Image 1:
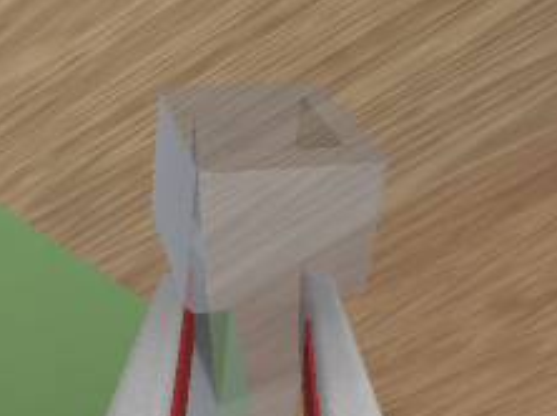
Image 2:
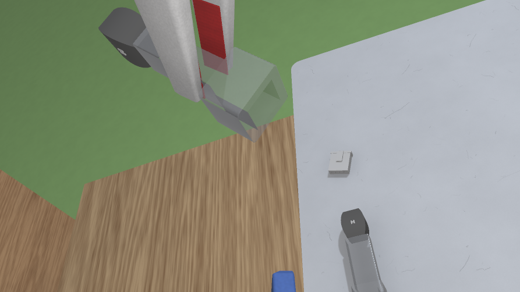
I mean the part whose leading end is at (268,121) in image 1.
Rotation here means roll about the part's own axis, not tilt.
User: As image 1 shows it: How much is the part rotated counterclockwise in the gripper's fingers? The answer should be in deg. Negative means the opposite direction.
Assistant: 17.9

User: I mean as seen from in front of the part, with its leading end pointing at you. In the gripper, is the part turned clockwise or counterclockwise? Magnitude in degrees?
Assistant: 17.9° counterclockwise

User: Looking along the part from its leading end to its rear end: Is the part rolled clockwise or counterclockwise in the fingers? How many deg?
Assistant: 17.9° counterclockwise
